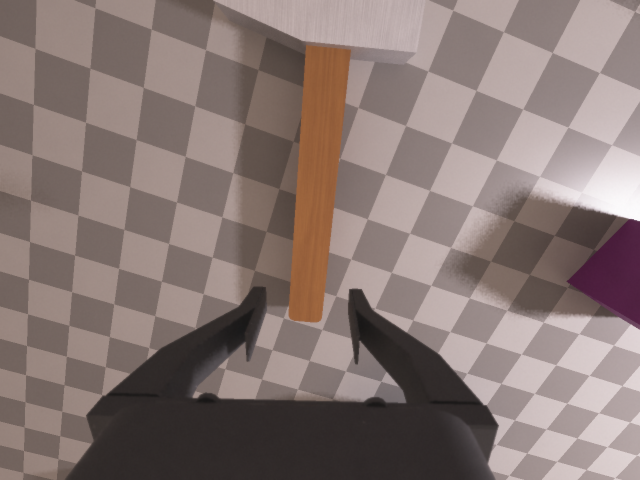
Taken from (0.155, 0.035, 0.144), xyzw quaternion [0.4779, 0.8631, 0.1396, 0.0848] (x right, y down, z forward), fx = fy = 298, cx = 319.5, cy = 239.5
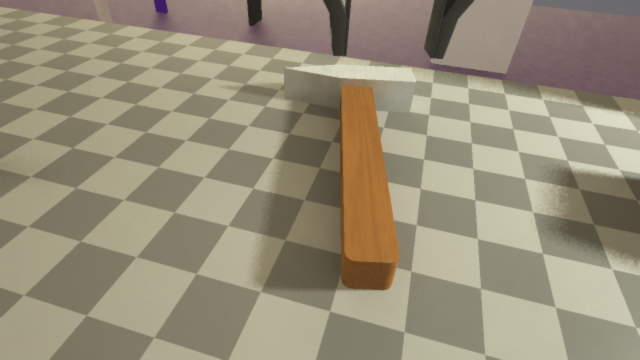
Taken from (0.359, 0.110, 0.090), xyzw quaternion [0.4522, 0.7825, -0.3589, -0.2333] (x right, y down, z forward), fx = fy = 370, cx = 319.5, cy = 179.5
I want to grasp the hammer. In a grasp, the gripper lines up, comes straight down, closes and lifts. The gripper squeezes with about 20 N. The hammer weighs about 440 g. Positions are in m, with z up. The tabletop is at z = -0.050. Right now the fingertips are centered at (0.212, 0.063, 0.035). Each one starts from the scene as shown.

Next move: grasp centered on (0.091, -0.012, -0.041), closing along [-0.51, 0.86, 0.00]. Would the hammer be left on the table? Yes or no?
Yes

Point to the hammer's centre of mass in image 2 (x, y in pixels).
(359, 93)

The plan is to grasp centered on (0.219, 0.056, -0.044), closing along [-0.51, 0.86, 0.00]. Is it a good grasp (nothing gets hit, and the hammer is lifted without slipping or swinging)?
No
